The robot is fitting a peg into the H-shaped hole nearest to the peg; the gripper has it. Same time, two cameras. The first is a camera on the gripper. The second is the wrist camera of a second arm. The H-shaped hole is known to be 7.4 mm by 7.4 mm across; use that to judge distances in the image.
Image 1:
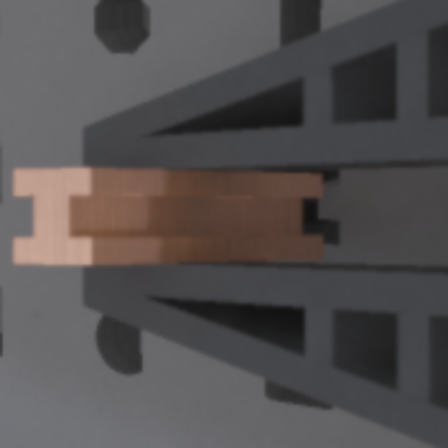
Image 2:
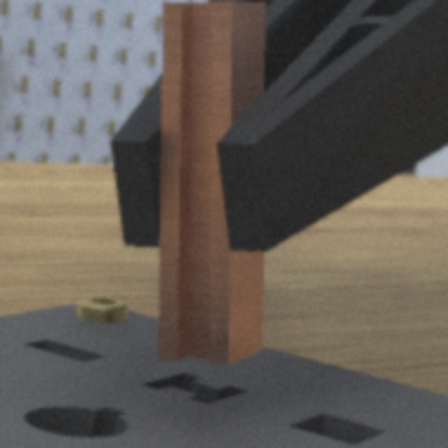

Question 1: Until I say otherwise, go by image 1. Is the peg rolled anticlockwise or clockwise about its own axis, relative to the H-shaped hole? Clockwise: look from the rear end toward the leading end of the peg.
anticlockwise
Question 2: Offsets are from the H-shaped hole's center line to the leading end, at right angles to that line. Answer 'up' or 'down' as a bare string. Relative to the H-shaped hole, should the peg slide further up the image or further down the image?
up
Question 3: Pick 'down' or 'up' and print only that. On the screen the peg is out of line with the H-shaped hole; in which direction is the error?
down
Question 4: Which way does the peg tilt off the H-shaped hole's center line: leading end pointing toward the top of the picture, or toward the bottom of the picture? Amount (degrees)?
9° down
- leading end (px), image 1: (284, 216)
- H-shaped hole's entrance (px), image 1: (299, 199)
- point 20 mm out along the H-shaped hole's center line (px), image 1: (173, 235)
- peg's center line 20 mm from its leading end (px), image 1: (147, 216)
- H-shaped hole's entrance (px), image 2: (195, 387)
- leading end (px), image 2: (211, 354)
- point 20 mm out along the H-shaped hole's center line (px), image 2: (229, 168)
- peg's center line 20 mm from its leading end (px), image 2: (213, 133)
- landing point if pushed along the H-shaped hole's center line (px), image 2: (205, 389)
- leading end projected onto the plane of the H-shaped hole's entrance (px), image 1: (303, 211)
